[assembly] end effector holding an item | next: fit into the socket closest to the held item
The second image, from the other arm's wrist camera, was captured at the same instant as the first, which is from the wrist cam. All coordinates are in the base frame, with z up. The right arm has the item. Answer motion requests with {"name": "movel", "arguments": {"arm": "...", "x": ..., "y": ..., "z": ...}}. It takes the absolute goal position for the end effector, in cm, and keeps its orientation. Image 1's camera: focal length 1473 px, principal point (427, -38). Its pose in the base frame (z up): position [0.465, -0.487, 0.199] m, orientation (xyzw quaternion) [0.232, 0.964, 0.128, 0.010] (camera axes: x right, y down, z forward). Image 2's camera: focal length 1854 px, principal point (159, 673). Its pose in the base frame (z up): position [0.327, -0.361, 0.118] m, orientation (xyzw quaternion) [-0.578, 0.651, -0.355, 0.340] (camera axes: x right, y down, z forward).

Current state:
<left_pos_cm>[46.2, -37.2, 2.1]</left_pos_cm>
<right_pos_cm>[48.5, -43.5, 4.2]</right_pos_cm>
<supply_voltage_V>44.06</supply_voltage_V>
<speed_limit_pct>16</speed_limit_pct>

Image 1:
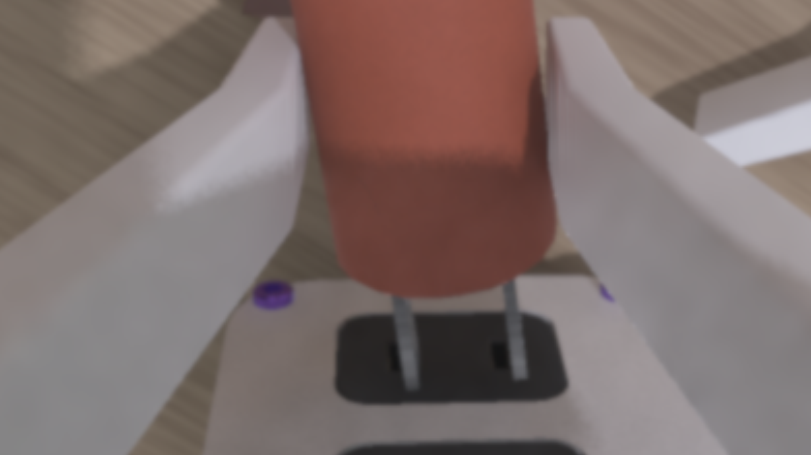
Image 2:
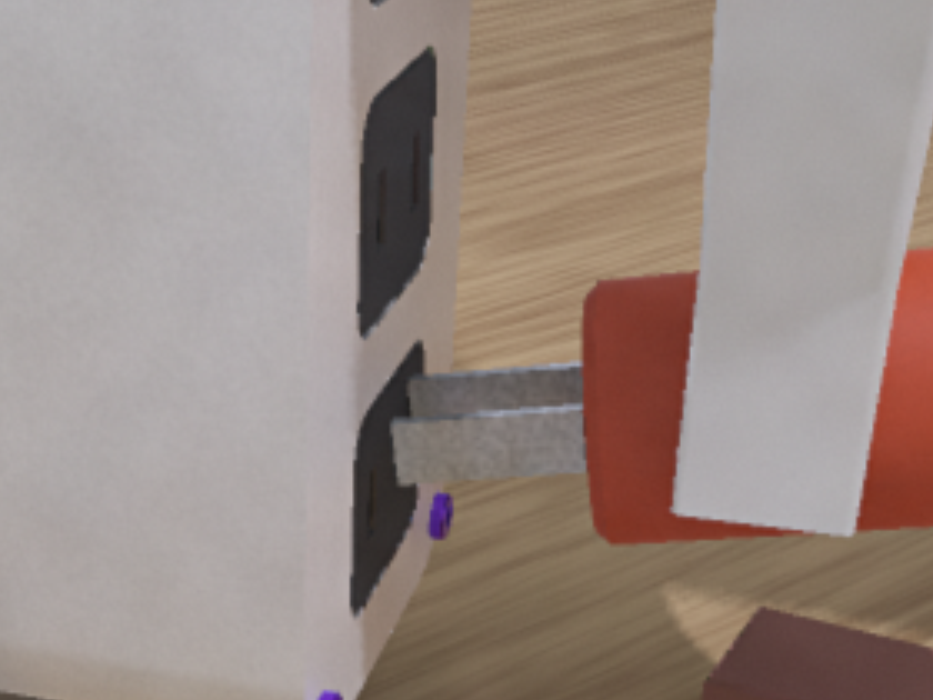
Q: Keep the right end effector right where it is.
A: {"name": "movel", "arguments": {"arm": "right", "x": 48.5, "y": -43.5, "z": 4.2}}
